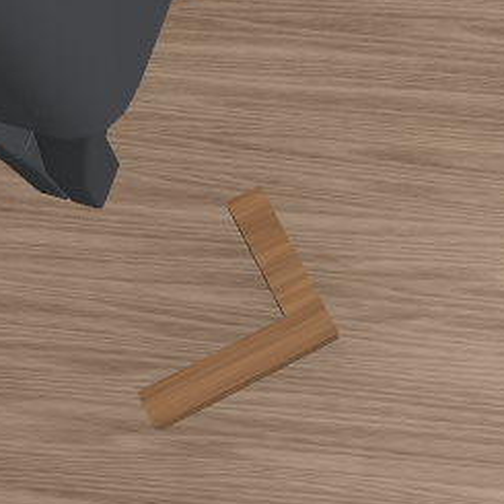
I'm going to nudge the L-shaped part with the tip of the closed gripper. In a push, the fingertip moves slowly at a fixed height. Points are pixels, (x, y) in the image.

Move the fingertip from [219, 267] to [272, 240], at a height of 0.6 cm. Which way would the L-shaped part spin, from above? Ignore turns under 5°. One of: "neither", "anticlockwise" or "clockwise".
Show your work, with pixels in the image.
In the image, it goes mostly right.
The center of mass is at [254, 319].
The push's line passes above the center of mass.
Pushing right, above the center of mass, turns it clockwise.
Answer: clockwise
